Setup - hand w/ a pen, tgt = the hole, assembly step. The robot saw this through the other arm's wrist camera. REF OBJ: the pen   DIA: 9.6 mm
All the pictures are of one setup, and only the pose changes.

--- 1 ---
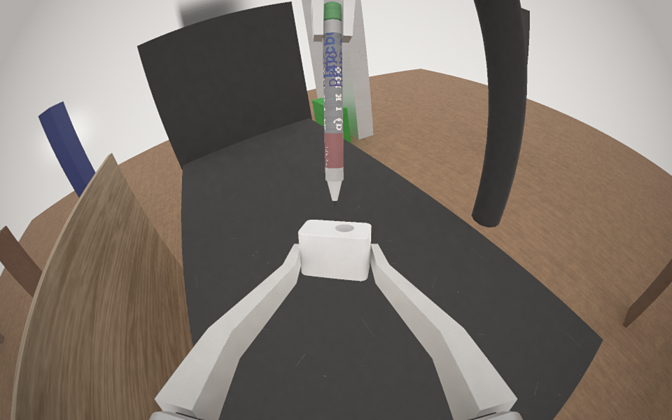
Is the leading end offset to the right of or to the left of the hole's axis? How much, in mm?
left, 5.3 mm

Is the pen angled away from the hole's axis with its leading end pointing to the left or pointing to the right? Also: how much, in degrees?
0°

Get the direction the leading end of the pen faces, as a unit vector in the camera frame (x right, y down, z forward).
[0.01, 0.94, 0.34]

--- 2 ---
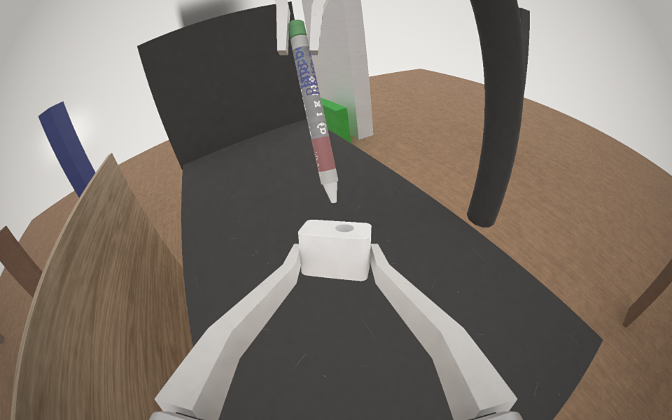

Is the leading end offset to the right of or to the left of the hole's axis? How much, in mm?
left, 5.1 mm

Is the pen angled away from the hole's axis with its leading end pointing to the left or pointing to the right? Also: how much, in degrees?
right, 11°

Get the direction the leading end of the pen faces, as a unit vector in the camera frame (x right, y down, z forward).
[0.20, 0.95, 0.23]

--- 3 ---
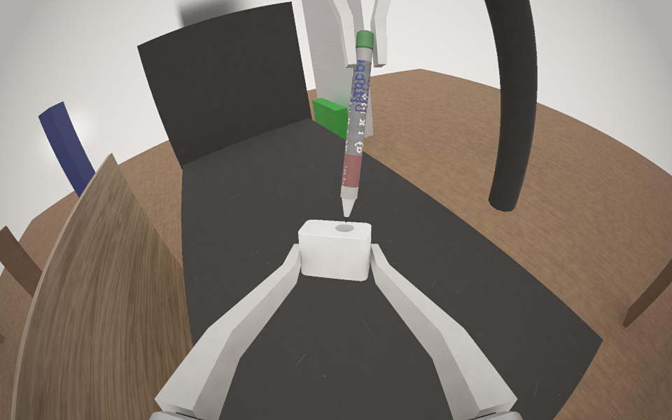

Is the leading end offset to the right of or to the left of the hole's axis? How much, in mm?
right, 0.8 mm

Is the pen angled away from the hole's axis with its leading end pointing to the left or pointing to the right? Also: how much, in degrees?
left, 6°

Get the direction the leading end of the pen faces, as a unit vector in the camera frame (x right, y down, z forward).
[-0.09, 0.95, 0.31]

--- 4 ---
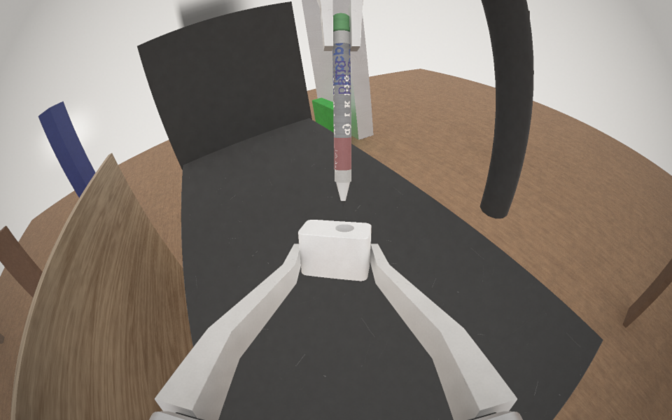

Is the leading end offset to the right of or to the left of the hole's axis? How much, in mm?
left, 0.8 mm

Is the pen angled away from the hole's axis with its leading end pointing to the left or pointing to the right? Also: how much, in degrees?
0°

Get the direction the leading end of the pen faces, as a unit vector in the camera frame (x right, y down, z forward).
[0.01, 0.94, 0.33]

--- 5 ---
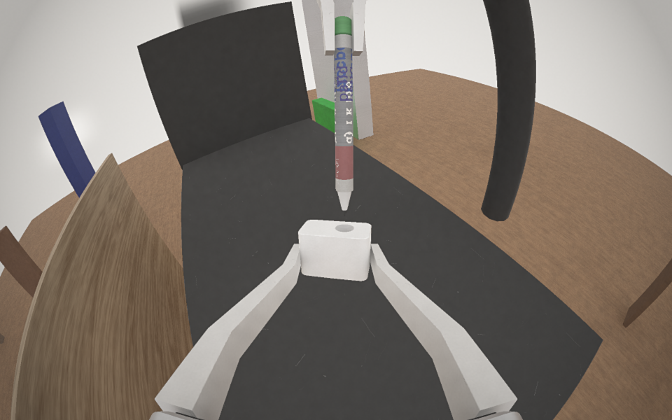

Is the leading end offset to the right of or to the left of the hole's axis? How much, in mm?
0.0 mm

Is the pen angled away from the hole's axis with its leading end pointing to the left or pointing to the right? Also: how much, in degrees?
0°

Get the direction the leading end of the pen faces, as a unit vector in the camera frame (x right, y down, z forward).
[0.01, 0.94, 0.34]

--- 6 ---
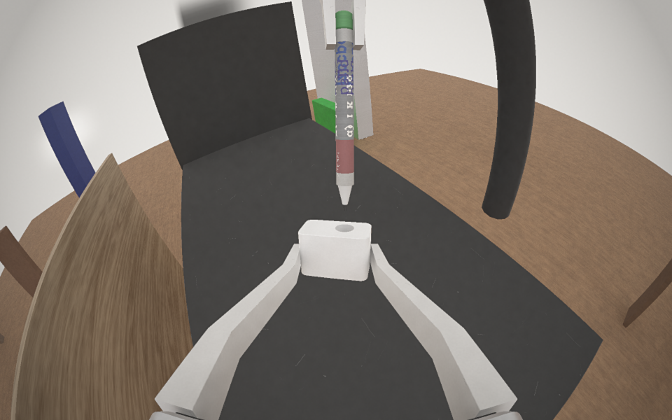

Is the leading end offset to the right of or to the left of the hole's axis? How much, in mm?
right, 0.3 mm

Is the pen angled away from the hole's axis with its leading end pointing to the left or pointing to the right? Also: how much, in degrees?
0°

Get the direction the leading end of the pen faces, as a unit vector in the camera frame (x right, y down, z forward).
[0.01, 0.94, 0.34]
